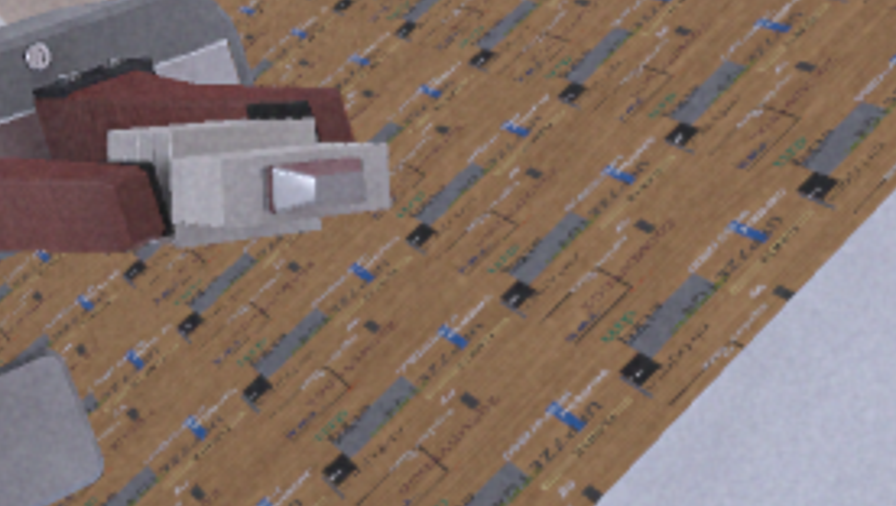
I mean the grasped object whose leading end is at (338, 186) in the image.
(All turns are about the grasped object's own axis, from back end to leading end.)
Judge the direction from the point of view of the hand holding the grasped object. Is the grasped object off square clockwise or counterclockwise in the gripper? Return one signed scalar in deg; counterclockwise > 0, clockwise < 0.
15
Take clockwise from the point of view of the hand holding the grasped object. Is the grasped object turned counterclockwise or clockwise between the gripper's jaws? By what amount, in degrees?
15 deg counterclockwise
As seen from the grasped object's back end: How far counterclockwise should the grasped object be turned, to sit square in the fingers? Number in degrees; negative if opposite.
-15
